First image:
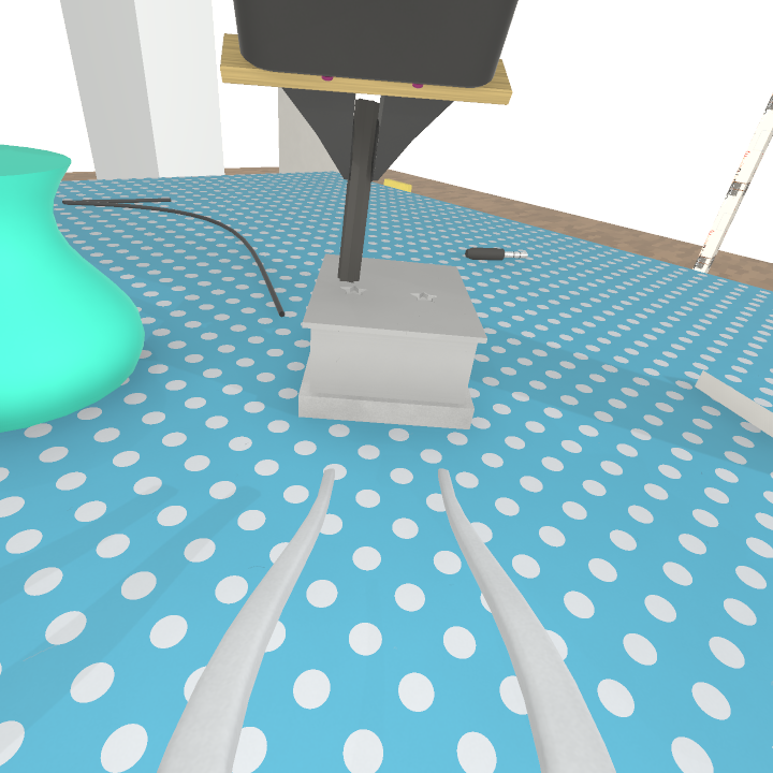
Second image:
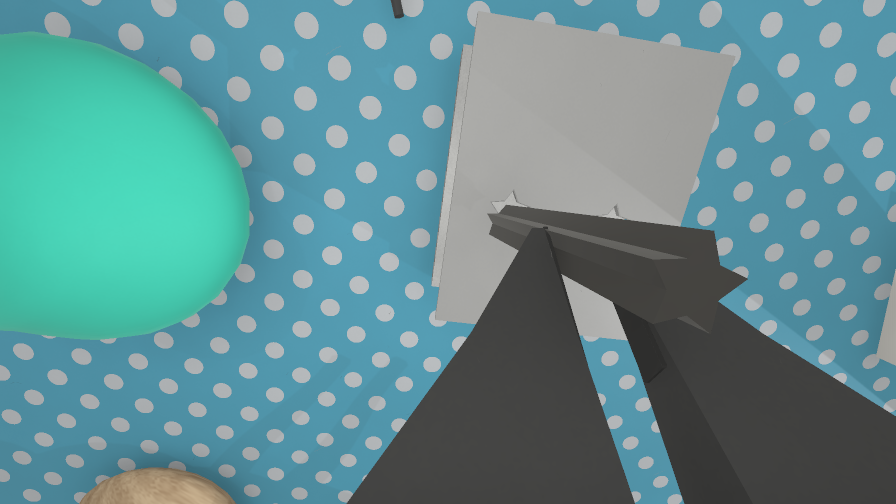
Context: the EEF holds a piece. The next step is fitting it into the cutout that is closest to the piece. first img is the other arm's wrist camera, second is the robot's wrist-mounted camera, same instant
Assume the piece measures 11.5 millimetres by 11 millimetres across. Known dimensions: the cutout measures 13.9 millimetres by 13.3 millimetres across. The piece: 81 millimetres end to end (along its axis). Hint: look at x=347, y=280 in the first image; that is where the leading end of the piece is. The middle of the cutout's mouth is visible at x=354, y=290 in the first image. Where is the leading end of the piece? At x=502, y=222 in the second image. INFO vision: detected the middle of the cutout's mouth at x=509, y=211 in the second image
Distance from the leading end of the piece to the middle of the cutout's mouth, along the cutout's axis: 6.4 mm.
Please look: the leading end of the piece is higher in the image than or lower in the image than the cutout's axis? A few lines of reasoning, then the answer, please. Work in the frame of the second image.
Tip at x=502, y=222, cutout at x=509, y=211
Gap along the axis ≈ 6.4 mm
Pushed straight in, it lands at x=498, y=218
Its miss has a component of 7.5 px toward the bottom of the picture
Scale that way ≈ 2.77 px/mm
Offset = 7.5 / 2.77 = 2.7 mm
So: Lower
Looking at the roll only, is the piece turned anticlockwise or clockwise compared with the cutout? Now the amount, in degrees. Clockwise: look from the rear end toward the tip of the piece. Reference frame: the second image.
Clockwise, 4°
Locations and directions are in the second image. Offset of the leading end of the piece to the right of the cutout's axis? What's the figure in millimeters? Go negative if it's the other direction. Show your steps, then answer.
Tip at x=502, y=222, cutout at x=509, y=211
Gap along the axis ≈ 6.4 mm
Pushed straight in, it lands at x=498, y=218
Its miss has a component of 10.9 px to the left
Scale that way ≈ 2.77 px/mm
Offset = 10.9 / 2.77 = 3.9 mm
So: -3.9
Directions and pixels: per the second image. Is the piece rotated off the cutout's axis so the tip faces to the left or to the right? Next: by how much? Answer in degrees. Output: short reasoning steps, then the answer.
Tip at x=502, y=222
50 mm back along its center line: x=566, y=243
If it were straight, that would be at x=549, y=269
The difference has a component of 15.3 px to the right
At about 4.98 px/mm, that's 15.3 / 4.98 = 3.1 mm
Its rear end leans asin(3.1 / 50) = 4° that way, so its tip points to the left
So: Left, 4°
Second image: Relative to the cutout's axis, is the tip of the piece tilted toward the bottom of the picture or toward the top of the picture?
Down
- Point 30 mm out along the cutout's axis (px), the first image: x=357, y=233
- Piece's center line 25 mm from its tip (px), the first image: x=353, y=230
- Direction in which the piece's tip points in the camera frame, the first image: [-0.15, 0.89, 0.43]
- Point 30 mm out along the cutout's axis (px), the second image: x=533, y=228
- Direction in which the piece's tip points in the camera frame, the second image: [-0.10, -0.17, 0.98]
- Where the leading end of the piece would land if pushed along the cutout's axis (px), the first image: x=347, y=291
